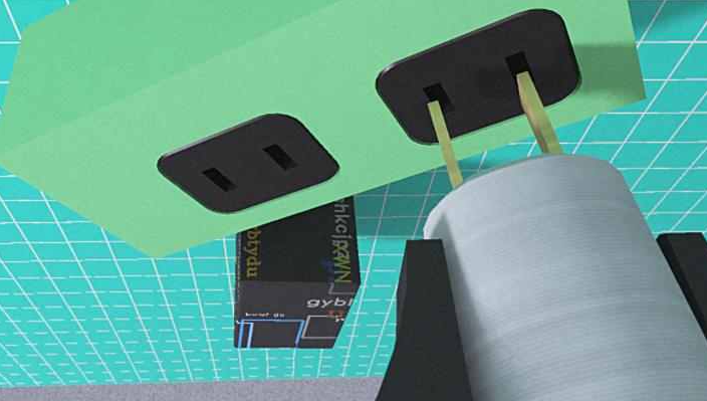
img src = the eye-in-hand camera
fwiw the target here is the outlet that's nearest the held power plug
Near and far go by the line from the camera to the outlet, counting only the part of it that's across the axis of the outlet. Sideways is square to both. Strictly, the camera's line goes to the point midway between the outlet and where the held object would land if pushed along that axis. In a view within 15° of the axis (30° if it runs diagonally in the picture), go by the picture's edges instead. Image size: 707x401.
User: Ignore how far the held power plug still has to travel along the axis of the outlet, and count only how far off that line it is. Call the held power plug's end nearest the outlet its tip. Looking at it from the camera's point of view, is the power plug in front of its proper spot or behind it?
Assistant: front
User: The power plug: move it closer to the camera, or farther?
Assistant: Farther
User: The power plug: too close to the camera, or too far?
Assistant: Too close
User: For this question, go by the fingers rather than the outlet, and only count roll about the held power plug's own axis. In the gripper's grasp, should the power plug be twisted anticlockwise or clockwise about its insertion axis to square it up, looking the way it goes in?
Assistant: Clockwise
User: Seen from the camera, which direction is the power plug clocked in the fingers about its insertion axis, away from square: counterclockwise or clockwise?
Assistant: counterclockwise
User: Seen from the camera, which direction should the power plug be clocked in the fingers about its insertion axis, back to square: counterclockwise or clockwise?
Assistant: clockwise
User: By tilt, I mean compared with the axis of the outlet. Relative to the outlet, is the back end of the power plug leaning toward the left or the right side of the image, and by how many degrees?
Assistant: Toward the right side, 5.0 degrees
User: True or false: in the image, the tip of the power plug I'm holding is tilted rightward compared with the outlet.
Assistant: False
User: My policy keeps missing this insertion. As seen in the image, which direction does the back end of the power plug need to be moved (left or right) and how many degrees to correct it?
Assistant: Left, 5.0 degrees
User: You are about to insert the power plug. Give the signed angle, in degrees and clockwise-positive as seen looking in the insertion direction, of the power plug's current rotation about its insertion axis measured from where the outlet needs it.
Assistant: +9.1°
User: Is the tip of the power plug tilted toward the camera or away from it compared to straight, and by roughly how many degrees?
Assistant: Away from the camera, 3.8°
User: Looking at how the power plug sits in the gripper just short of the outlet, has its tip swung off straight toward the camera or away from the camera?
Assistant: Its tip has swung 3.8° away from the camera.
